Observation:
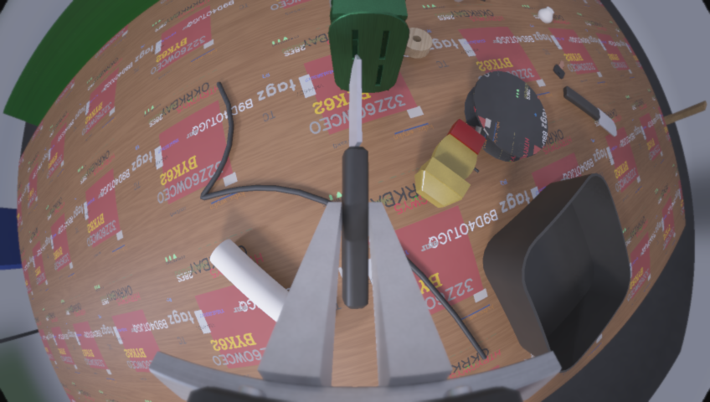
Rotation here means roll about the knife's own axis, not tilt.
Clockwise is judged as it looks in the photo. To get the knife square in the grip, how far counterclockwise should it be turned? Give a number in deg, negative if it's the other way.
9
